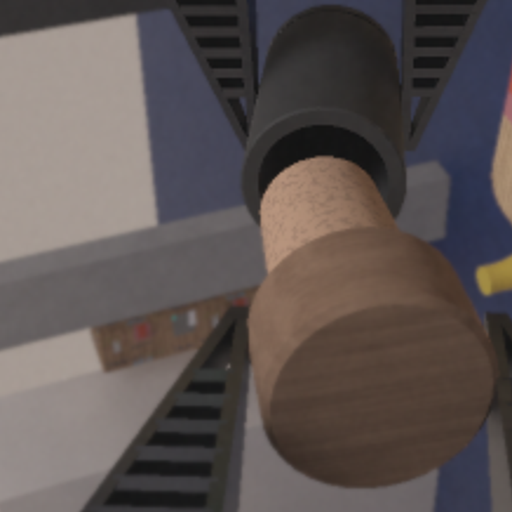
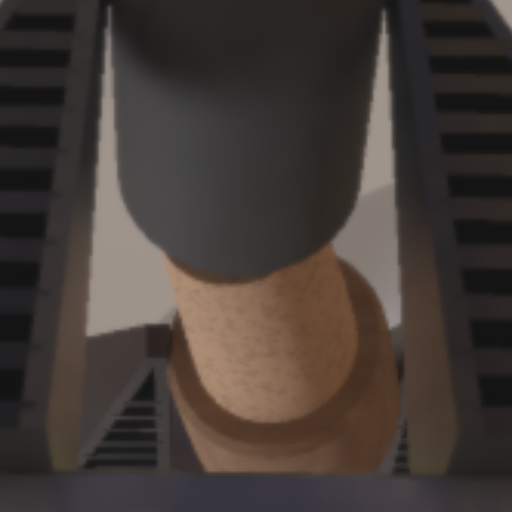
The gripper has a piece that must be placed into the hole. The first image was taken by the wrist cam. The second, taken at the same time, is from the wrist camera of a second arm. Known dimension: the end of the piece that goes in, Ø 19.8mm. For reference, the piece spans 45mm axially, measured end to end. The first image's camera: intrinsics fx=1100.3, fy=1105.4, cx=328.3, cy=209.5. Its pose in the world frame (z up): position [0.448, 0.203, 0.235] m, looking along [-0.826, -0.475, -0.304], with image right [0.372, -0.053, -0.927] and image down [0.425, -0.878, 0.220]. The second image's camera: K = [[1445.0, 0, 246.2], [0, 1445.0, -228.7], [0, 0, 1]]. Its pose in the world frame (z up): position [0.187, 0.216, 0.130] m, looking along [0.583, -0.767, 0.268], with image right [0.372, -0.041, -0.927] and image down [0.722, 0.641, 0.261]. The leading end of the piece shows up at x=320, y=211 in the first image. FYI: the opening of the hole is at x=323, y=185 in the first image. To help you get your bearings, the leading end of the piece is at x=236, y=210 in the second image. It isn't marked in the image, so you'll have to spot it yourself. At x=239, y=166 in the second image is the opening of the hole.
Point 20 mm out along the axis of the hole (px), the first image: x=318, y=251
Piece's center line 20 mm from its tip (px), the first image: x=344, y=284
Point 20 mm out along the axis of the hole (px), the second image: x=235, y=270
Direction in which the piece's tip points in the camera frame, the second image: [-0.16, -0.75, -0.64]
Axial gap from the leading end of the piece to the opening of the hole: 8.3 mm
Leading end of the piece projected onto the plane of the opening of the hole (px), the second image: x=238, y=165
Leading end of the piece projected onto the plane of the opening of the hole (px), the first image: x=322, y=186

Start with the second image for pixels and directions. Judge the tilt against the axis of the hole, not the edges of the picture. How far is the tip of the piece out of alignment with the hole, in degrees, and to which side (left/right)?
11 degrees, left
